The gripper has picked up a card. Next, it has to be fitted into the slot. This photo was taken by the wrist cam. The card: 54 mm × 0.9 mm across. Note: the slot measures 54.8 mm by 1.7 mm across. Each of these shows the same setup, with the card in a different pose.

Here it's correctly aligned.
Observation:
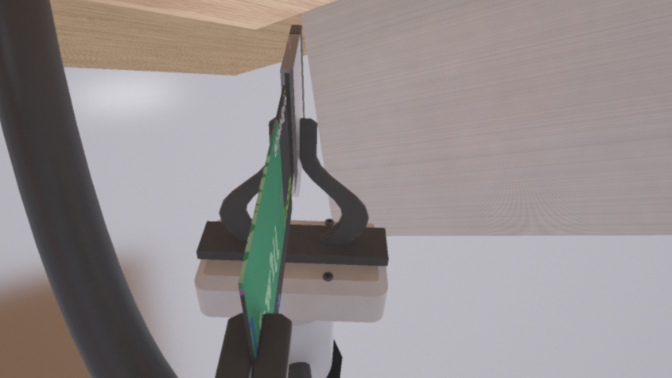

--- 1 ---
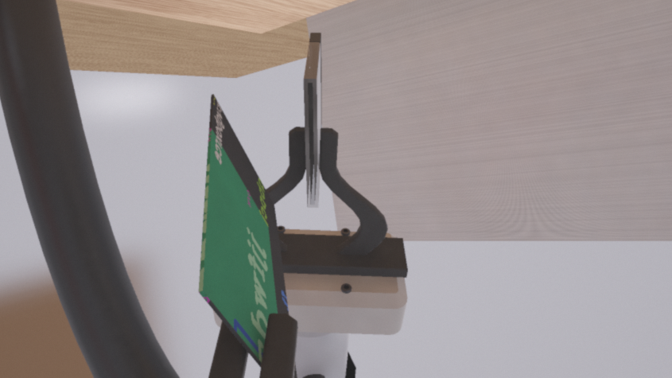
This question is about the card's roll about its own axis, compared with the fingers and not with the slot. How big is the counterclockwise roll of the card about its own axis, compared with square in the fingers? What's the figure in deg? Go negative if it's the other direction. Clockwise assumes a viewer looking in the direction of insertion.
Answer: 19
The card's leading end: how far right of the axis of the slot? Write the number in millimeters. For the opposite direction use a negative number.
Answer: -23.7
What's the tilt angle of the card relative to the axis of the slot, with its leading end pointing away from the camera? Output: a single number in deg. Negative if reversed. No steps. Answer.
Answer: 3
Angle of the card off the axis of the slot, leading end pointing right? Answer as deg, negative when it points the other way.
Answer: -11
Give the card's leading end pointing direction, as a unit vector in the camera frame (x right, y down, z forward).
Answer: [-0.18, -0.58, 0.80]
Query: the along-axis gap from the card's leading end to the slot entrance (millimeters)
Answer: 4.9 mm

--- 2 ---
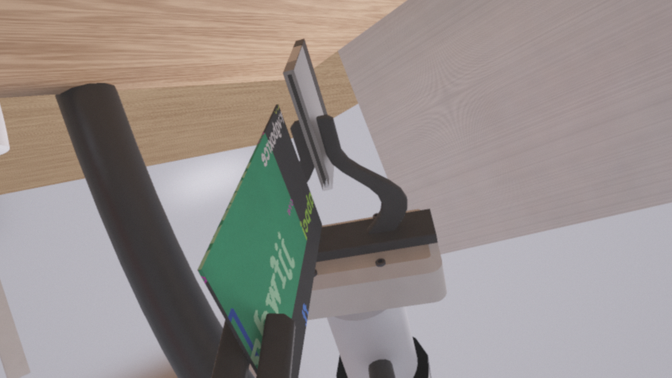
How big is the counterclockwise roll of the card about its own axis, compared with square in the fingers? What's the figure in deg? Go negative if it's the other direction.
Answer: 17
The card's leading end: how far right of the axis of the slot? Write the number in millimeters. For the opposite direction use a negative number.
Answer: -0.9
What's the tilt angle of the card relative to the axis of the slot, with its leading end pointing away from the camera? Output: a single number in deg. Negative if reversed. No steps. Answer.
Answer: 0
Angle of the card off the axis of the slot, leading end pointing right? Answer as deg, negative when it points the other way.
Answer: 2
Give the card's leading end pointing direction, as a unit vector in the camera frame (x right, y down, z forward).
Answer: [0.07, -0.51, 0.86]
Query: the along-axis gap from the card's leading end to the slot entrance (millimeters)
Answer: 24.8 mm

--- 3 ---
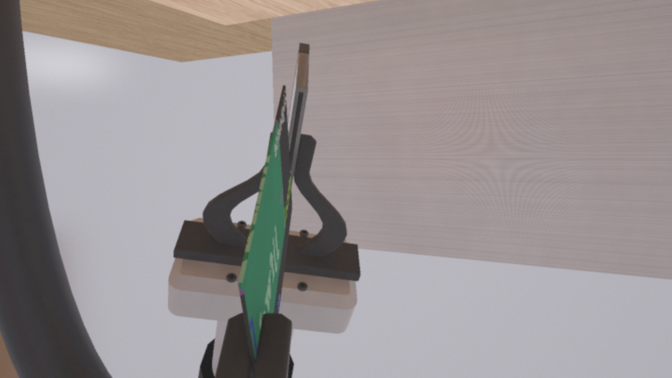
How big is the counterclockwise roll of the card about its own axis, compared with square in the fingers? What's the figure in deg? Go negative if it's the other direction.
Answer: 0
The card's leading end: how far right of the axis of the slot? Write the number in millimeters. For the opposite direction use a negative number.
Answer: -1.3
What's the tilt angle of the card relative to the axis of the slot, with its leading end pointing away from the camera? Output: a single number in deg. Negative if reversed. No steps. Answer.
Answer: -1
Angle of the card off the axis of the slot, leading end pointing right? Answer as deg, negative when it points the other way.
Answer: 2
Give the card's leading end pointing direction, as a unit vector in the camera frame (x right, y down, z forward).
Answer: [0.01, -0.60, 0.80]
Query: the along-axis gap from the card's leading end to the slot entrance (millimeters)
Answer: 11.8 mm

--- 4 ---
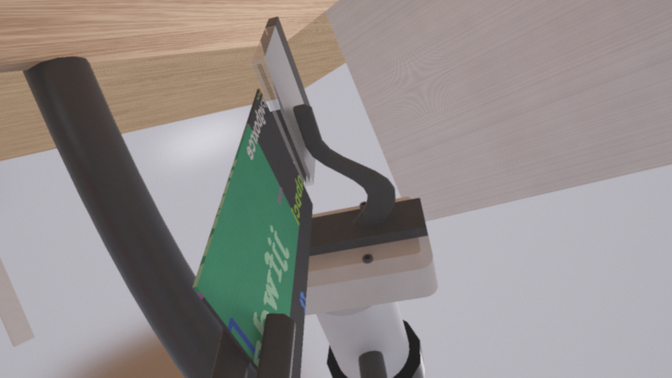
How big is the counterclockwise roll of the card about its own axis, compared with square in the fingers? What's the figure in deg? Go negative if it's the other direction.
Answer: 19
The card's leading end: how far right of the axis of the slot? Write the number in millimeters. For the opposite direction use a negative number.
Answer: 2.3
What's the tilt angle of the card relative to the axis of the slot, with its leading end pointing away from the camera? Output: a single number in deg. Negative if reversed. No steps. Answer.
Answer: 0
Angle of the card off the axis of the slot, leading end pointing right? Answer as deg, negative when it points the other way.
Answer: 0
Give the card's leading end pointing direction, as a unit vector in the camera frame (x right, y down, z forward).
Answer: [0.01, -0.60, 0.80]
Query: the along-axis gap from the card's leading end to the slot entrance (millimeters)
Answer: 9.9 mm
